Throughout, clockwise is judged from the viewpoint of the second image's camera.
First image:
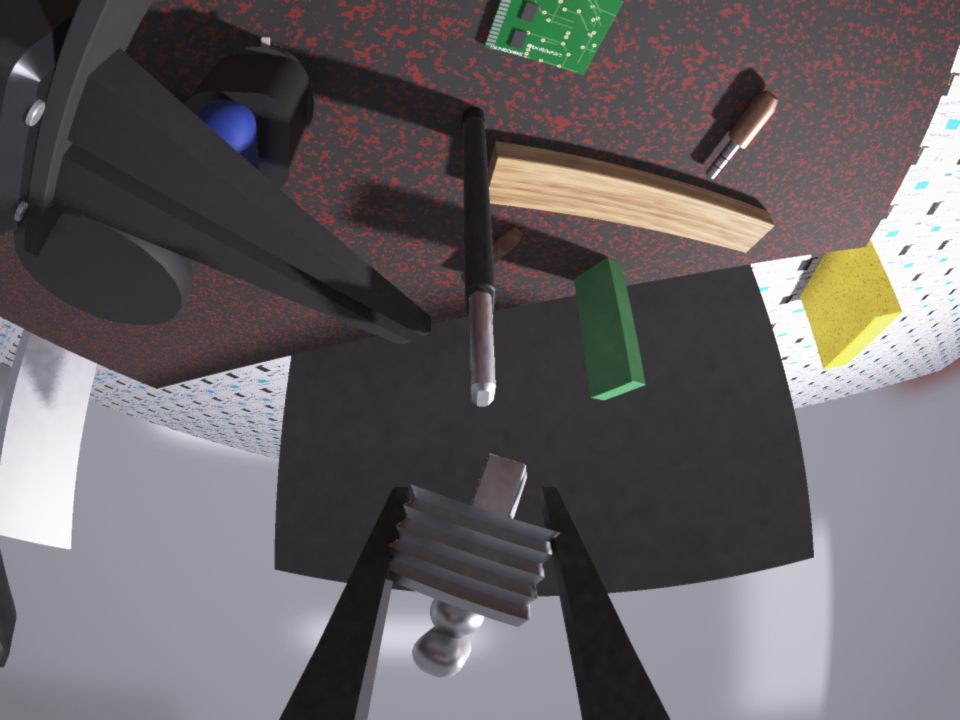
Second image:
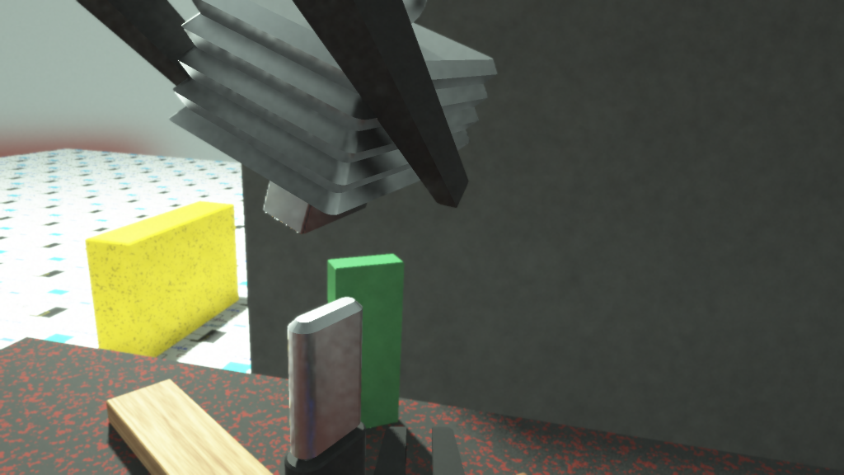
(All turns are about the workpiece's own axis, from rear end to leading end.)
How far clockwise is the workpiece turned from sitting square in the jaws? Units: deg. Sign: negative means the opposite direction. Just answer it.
-7.4
